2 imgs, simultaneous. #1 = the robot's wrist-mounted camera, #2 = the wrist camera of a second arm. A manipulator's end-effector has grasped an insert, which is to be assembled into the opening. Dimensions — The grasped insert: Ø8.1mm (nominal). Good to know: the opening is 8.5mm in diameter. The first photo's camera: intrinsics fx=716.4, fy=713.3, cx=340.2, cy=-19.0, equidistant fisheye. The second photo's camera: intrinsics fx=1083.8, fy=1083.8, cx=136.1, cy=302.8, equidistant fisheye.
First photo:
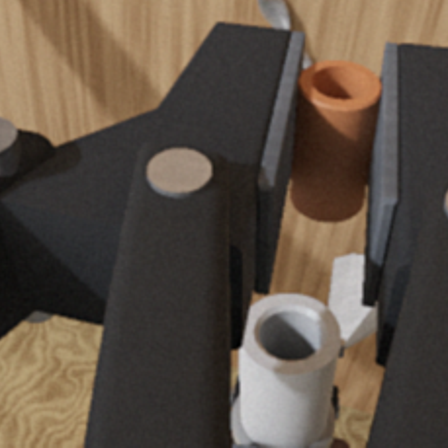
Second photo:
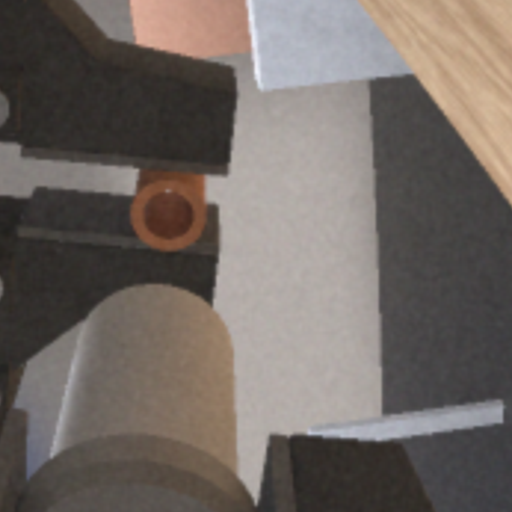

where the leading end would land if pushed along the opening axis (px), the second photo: (157, 327)
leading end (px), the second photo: (168, 215)
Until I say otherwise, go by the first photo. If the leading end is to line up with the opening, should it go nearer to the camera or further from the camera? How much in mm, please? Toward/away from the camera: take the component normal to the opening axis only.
further, 0.1 mm
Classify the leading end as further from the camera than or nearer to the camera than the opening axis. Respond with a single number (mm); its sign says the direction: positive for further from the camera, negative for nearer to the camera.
-0.1
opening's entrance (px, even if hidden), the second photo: (155, 355)
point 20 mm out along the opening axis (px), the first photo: (298, 235)
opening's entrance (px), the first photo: (290, 332)
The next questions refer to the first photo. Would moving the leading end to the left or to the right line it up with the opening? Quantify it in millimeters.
left, 2.7 mm
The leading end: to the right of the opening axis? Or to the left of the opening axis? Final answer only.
right
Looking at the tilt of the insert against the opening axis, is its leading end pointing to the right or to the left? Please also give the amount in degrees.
0°
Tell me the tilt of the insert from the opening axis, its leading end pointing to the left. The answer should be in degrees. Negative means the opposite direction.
0
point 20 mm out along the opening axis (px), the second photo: (163, 264)
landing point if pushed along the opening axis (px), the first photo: (311, 335)
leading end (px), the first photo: (327, 195)
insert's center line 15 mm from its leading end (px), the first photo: (340, 84)
